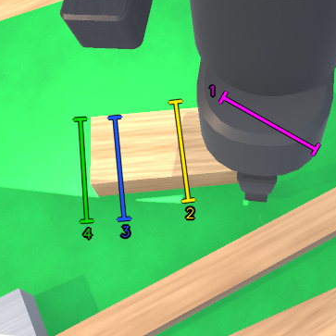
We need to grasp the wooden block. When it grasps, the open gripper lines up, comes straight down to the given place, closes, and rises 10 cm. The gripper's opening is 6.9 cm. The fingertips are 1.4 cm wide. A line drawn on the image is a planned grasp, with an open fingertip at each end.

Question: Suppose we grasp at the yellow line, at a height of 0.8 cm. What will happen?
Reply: It's held firmly, and lifts cleanly.
